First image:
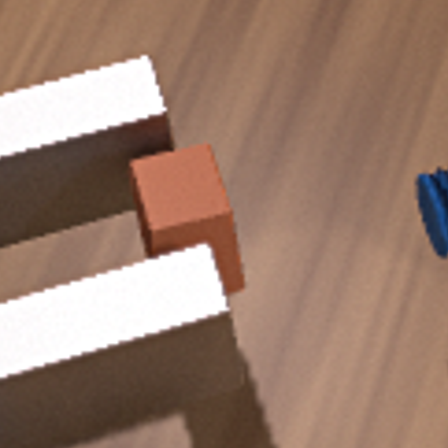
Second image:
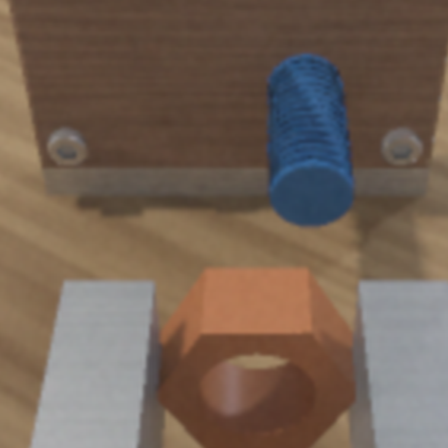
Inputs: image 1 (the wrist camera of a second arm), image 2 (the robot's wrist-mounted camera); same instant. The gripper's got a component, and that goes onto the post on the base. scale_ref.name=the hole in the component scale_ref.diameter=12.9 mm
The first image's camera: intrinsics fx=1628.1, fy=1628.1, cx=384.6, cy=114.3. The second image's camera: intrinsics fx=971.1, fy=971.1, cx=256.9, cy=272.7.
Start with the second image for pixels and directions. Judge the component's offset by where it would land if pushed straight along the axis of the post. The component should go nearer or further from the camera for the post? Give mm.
Further, 2 mm.
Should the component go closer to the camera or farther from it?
Farther
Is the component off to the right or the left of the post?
It's off to the left.
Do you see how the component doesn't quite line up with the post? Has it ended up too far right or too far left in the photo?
It's ended up too far left.
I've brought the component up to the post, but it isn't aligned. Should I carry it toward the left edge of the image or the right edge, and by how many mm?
The right edge, 7 mm
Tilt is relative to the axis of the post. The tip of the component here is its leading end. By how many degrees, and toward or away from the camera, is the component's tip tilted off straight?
4 degrees, away from the camera.
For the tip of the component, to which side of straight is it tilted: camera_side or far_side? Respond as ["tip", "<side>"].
["tip", "far_side"]
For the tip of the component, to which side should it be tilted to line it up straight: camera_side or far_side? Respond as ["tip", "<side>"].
["tip", "camera_side"]
